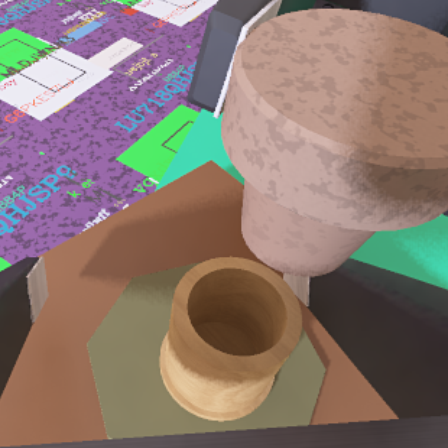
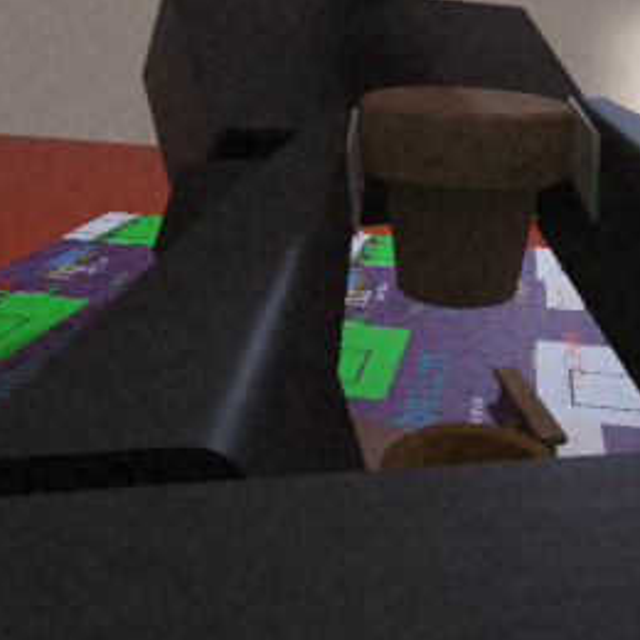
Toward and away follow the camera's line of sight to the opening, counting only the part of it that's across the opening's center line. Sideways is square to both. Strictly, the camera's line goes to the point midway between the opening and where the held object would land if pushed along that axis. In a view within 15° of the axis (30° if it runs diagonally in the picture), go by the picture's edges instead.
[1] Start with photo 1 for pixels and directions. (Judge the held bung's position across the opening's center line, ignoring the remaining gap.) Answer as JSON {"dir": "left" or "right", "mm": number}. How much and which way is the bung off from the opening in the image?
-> {"dir": "right", "mm": 6}

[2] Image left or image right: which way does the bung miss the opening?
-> Image right

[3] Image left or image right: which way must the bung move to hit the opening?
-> Image left
